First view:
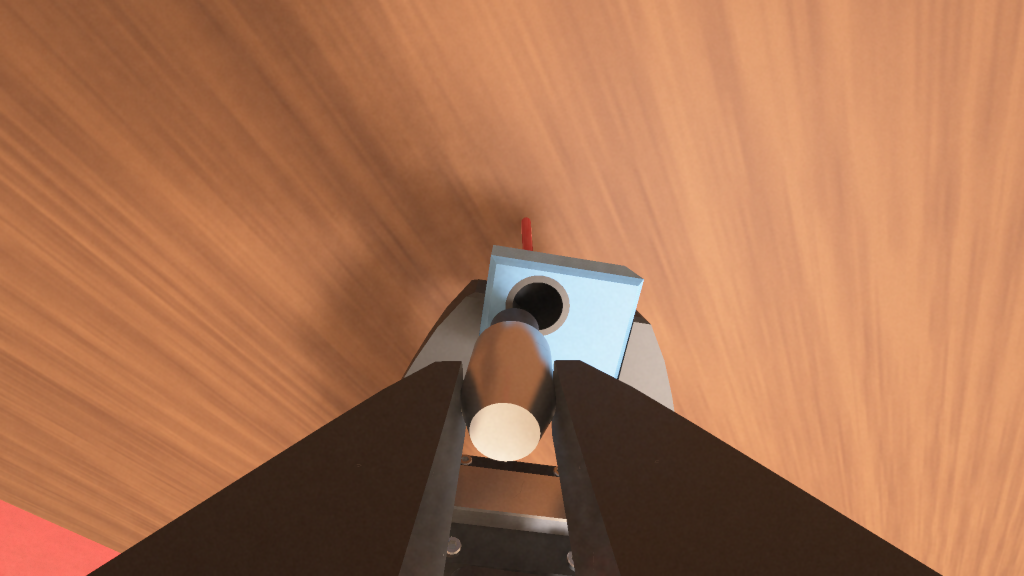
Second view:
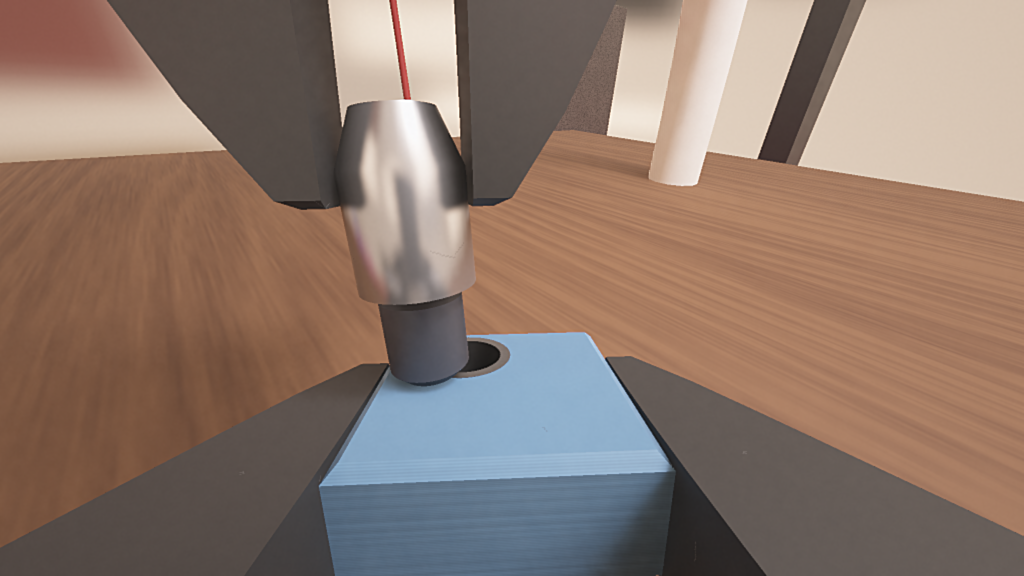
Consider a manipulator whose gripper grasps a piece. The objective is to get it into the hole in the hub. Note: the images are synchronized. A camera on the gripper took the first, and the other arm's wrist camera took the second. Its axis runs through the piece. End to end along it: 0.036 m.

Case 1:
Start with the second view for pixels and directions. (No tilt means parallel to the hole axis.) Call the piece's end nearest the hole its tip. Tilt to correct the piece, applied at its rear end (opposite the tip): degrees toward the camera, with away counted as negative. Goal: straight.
-3°

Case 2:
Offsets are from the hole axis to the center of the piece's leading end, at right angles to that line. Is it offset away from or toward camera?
Toward

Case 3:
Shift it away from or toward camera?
Away

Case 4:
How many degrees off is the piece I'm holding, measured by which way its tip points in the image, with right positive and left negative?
3°

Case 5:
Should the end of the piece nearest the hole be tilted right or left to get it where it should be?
left

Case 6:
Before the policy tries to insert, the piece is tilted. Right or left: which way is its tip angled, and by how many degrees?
Right, 3 degrees

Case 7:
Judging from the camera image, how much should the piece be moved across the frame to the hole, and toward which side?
5 mm toward the right

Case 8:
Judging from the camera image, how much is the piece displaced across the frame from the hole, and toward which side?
5 mm toward the left
